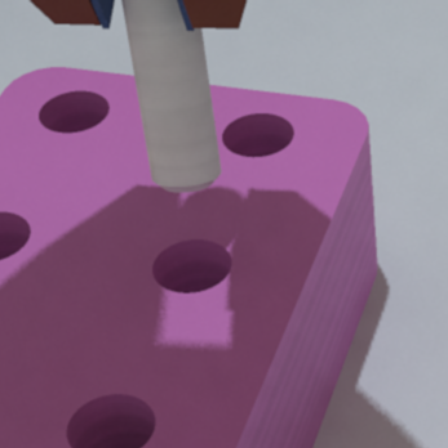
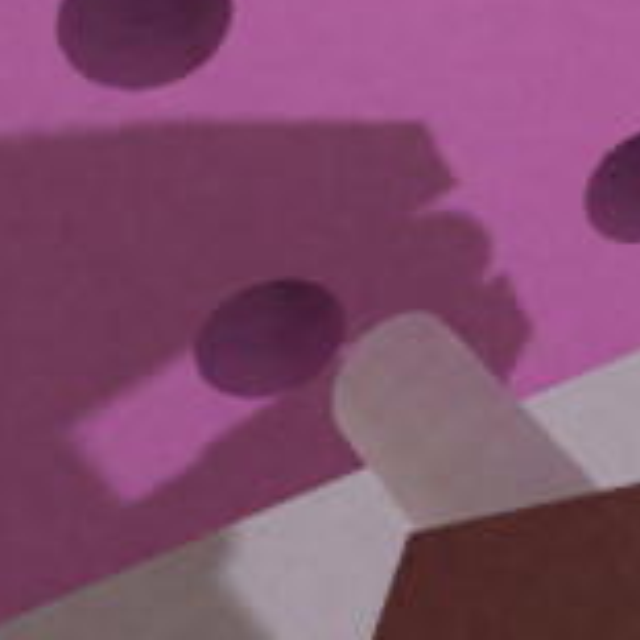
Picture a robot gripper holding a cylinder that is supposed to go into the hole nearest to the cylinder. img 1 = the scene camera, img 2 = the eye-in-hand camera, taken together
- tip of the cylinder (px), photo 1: (188,183)
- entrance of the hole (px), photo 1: (192,265)
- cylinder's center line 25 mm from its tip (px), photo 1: (163,21)
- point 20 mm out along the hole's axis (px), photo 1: (170,164)
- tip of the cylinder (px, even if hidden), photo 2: (386,367)
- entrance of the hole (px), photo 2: (271,339)
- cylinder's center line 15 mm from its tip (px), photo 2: (482,479)
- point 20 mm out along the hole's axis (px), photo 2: (311,543)
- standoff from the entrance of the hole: 9 mm
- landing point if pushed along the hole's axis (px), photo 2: (363,282)
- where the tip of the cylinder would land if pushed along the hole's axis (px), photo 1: (197,229)

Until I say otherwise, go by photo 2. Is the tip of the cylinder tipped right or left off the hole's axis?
left

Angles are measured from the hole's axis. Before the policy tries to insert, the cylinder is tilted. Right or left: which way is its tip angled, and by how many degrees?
Left, 17 degrees

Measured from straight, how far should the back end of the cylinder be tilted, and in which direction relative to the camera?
7°, away from the camera

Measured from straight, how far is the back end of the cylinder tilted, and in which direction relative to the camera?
7°, toward the camera

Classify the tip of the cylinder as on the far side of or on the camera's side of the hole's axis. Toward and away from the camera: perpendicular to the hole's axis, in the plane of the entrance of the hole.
camera's side

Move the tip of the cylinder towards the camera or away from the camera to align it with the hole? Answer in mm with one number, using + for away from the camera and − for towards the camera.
3

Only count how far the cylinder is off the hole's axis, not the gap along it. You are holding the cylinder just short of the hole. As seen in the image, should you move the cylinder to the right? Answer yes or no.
No

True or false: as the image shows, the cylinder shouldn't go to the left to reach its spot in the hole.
False
